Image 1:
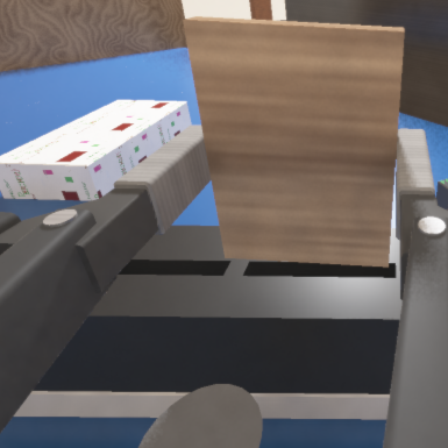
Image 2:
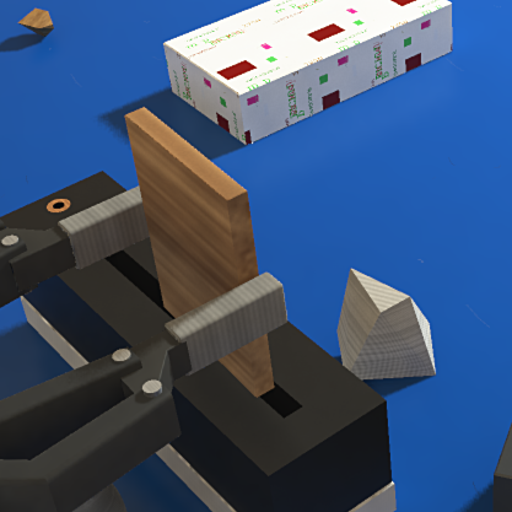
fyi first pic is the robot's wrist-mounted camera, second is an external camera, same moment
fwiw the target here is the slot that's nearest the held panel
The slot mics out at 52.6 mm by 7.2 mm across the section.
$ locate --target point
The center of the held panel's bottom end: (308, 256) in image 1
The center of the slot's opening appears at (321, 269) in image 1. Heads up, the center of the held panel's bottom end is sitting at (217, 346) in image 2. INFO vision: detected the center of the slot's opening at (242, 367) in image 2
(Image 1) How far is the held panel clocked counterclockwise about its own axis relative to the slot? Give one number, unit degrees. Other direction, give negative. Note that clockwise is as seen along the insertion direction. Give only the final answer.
-2

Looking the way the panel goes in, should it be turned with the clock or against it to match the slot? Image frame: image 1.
Against it

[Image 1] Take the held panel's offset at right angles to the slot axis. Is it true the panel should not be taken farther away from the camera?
No

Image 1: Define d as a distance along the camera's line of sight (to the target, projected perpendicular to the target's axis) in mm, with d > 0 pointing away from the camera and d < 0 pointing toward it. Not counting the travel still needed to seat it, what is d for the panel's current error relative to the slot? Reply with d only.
-5.3

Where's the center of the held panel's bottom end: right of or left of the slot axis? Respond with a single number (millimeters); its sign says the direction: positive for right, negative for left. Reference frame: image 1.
-3.7

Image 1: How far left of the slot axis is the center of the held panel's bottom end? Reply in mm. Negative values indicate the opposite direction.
+3.7

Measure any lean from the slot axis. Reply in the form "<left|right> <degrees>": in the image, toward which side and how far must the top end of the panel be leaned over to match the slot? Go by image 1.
left 2

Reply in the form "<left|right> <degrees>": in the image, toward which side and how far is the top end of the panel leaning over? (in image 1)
right 2
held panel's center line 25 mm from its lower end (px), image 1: (305, 190)
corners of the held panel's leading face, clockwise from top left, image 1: (232, 245), (388, 253), (388, 267), (224, 258)
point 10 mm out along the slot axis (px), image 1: (319, 246)
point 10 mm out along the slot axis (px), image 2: (238, 344)
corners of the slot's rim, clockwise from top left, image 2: (186, 331), (205, 321), (303, 406), (283, 418)
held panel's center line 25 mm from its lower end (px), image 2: (206, 284)
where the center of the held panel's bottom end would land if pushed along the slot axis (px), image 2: (222, 373)
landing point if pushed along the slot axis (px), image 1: (311, 282)
